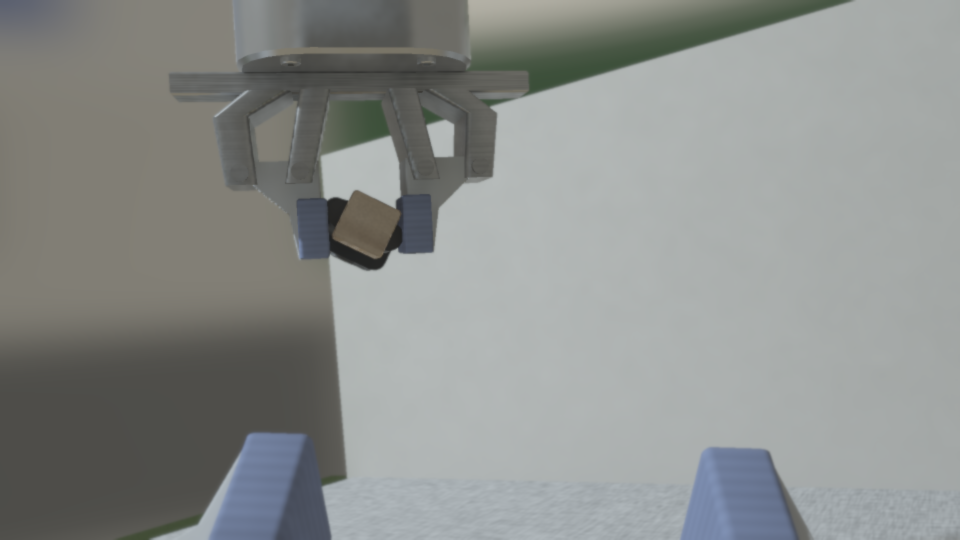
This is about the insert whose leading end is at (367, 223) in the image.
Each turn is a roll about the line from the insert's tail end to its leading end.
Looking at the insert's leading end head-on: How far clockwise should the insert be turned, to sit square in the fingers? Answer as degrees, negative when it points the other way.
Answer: -29
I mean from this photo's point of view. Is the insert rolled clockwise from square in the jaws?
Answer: yes
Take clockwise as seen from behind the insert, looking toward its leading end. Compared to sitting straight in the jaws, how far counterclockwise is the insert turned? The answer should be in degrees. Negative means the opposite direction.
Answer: 29
